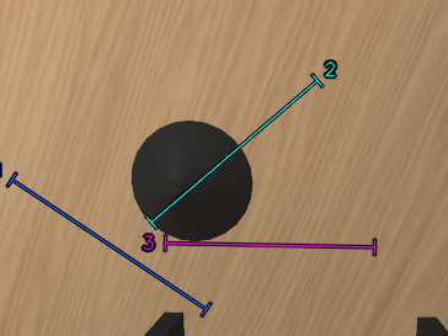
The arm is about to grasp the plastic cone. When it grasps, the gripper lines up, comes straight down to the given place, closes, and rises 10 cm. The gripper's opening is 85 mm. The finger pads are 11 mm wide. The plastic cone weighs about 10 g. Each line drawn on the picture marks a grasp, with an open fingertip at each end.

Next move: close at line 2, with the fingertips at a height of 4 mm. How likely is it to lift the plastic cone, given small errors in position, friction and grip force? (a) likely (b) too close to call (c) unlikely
c
